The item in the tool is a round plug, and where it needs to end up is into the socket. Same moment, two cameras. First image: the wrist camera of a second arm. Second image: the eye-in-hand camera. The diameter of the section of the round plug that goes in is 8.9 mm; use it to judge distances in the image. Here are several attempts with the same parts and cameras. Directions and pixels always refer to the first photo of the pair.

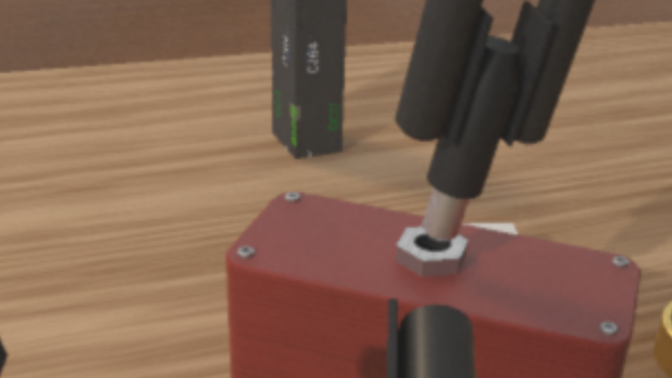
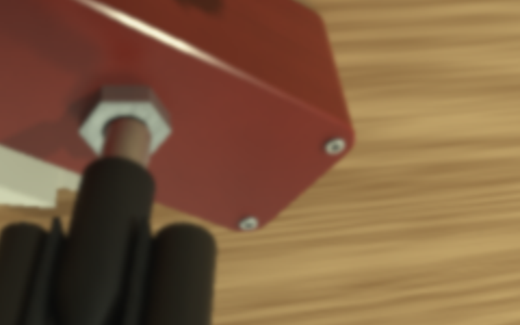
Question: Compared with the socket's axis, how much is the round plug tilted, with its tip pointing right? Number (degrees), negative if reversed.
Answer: -10
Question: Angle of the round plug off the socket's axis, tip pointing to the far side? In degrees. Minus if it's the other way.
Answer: +2
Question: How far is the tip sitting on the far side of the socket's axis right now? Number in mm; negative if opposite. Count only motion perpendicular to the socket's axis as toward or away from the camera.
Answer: -5.9
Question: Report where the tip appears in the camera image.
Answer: (438, 233)
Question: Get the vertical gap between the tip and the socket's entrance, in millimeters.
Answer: 6.0 mm

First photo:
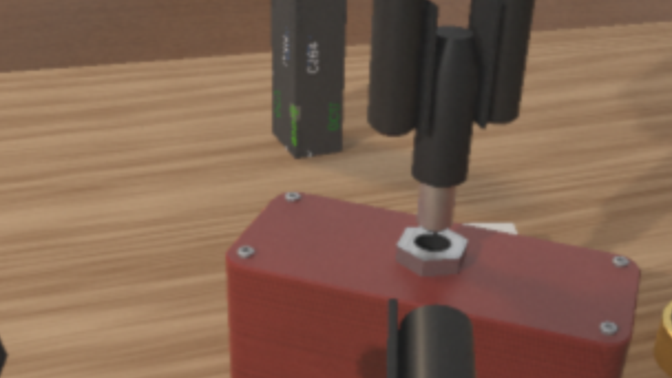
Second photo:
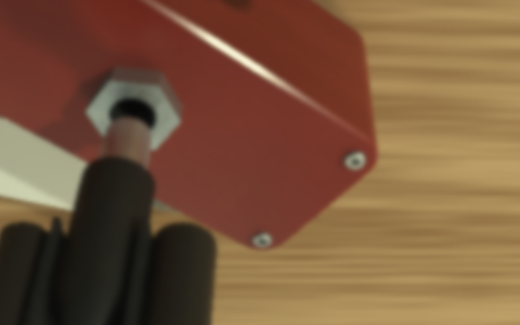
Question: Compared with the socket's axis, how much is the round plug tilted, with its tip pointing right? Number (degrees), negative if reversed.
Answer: 0
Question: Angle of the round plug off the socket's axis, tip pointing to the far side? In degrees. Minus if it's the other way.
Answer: 0
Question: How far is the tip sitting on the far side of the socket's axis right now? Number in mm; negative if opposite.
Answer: 0.0
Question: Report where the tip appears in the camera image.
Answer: (434, 226)
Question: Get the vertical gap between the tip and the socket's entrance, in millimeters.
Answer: 4.5 mm

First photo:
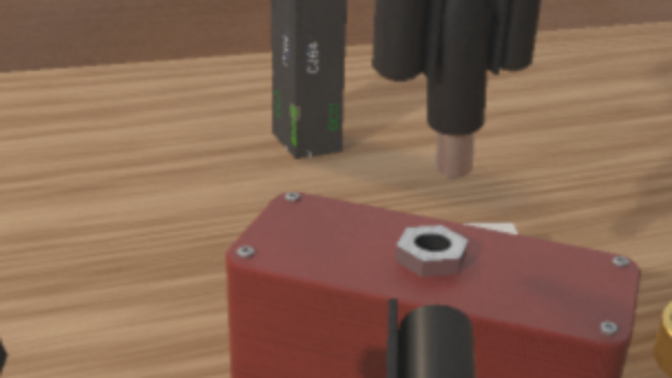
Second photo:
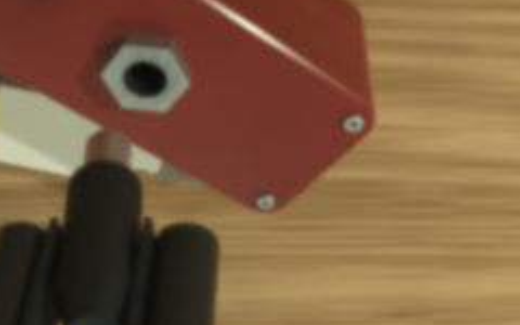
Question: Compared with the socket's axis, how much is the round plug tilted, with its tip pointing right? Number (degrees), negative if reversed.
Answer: +4
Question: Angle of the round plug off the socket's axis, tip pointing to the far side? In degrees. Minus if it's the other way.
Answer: +9
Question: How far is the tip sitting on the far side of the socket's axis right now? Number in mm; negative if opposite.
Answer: +3.8
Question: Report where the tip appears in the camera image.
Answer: (454, 171)
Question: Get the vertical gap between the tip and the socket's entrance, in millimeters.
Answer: 18.0 mm

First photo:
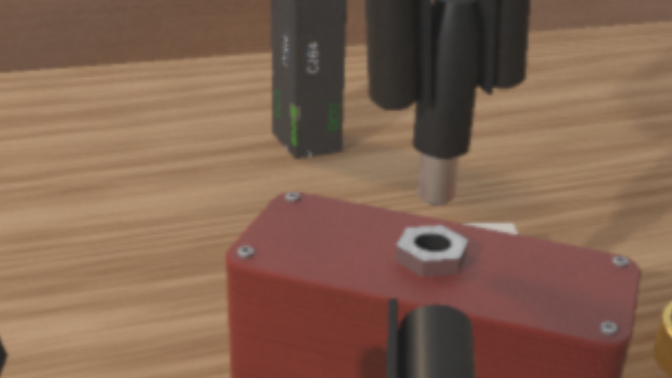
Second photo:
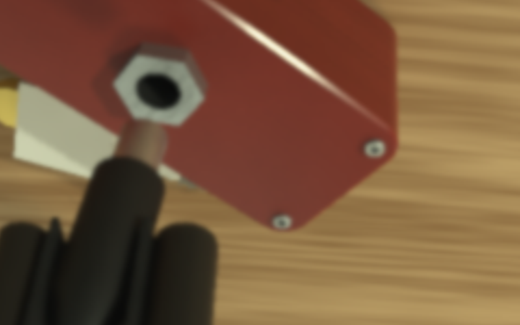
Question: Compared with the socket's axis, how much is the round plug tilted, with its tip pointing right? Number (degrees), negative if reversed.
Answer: 0
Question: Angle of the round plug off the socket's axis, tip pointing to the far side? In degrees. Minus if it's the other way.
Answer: 0
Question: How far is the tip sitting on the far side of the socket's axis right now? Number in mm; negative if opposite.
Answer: -0.1
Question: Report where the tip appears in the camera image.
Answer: (435, 199)
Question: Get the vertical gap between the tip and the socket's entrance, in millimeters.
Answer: 11.9 mm

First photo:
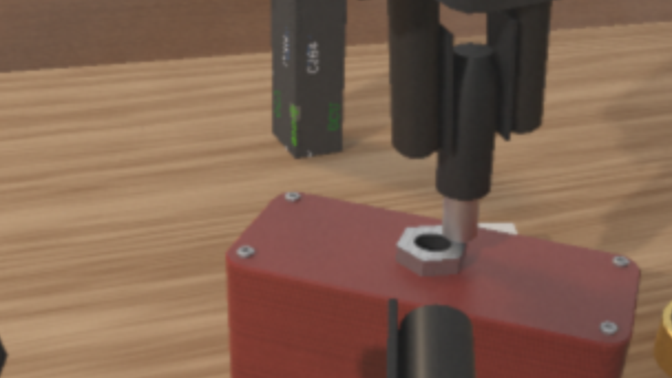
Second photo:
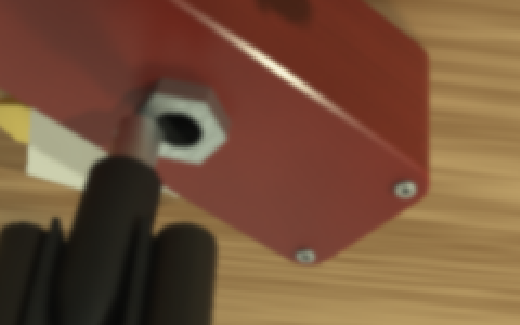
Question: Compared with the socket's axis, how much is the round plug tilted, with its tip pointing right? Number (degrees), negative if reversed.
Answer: +2
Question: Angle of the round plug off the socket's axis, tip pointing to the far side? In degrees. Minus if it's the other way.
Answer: +2
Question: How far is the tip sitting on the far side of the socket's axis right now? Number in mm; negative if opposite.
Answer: +2.6
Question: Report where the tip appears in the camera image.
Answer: (459, 236)
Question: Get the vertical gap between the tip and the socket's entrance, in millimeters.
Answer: 0.9 mm
